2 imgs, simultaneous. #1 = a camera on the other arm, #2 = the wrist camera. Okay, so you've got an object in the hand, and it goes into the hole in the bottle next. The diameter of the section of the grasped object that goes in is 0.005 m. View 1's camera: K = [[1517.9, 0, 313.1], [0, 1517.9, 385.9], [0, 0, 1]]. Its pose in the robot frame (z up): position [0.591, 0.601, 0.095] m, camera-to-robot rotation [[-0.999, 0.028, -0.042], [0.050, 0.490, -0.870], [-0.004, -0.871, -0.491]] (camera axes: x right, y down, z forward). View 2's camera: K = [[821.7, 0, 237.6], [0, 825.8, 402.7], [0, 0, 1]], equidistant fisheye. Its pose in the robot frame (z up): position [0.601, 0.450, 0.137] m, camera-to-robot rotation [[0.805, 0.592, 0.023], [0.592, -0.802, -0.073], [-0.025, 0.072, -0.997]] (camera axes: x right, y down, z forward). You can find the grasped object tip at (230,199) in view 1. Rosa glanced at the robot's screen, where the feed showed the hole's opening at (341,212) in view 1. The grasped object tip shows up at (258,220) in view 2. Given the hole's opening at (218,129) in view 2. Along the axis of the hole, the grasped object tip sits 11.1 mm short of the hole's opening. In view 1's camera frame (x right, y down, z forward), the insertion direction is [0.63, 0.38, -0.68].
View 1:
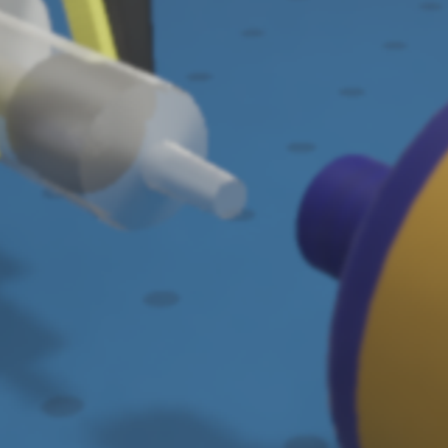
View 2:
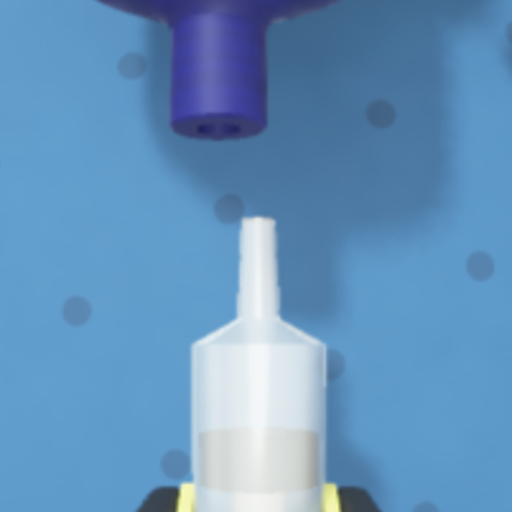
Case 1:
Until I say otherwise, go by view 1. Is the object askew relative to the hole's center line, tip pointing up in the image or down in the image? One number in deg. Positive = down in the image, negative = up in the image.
0

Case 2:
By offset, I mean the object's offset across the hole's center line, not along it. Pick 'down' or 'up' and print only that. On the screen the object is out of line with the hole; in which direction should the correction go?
up

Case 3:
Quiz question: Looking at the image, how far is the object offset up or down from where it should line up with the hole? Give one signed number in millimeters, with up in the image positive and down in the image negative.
-3.4 mm

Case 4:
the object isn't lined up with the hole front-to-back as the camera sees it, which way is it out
forward, toward the camera
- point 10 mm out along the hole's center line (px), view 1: (275,182)
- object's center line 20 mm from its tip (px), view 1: (118,144)
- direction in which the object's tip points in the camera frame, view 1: [0.63, 0.38, -0.68]
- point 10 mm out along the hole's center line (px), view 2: (218,210)
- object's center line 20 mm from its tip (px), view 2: (258,388)
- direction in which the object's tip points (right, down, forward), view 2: [0.00, -1.00, -0.07]
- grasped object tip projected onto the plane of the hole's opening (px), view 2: (258,130)
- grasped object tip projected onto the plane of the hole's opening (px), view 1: (302,234)
